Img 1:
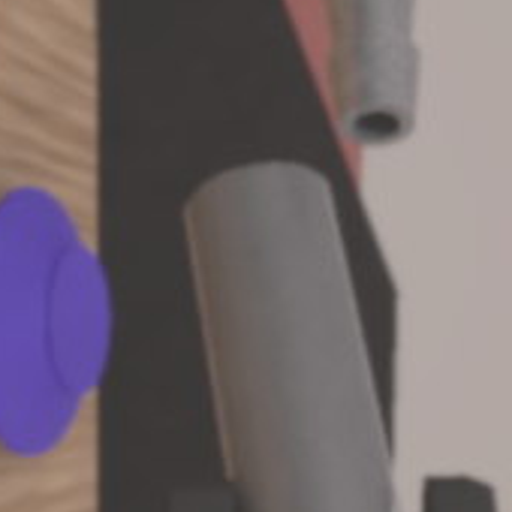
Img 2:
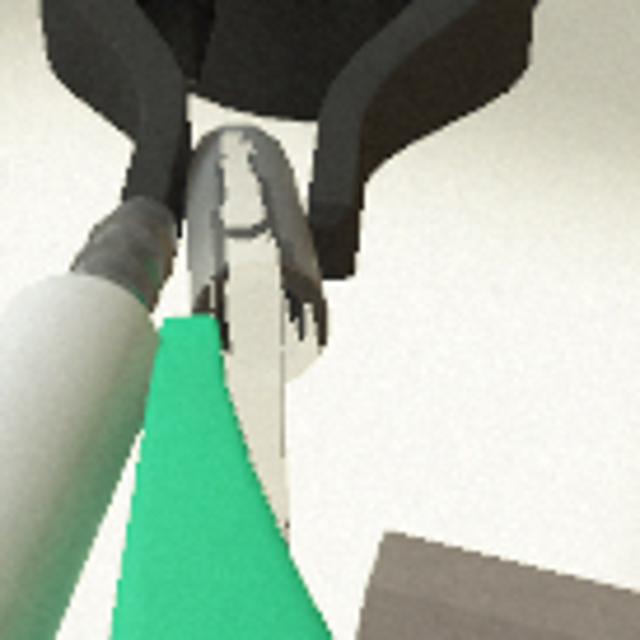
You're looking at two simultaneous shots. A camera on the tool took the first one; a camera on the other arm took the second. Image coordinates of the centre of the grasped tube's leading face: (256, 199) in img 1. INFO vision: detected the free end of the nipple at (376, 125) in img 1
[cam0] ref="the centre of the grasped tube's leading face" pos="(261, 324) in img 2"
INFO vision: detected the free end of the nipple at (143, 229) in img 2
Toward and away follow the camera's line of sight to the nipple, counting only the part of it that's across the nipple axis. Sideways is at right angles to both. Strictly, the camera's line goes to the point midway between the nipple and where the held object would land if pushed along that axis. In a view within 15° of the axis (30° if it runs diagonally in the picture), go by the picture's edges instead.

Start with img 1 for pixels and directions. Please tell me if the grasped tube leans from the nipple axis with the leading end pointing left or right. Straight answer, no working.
Left

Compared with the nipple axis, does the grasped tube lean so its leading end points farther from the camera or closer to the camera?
Closer

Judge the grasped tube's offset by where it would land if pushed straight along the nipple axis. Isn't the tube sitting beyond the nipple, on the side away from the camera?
Yes

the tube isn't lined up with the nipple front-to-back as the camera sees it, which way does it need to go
forward, toward the camera
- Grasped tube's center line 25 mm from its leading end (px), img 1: (310, 477)
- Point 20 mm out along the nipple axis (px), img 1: (388, 355)
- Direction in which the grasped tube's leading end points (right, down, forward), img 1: [-0.17, -0.88, 0.44]
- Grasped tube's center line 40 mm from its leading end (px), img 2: (242, 199)
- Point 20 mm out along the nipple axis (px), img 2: (179, 161)
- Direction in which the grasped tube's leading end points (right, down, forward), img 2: [0.12, 0.28, -0.95]
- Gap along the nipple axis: 1.2 mm
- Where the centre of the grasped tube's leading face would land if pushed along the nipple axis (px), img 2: (259, 329)
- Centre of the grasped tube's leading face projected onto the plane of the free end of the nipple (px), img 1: (256, 187)
